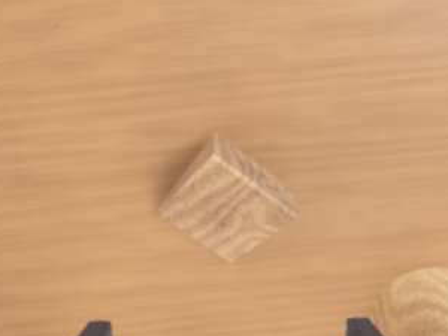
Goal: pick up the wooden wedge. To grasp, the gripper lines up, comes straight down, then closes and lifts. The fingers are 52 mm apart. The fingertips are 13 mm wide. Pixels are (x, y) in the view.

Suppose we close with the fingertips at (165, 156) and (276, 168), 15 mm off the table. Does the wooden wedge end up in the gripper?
No.
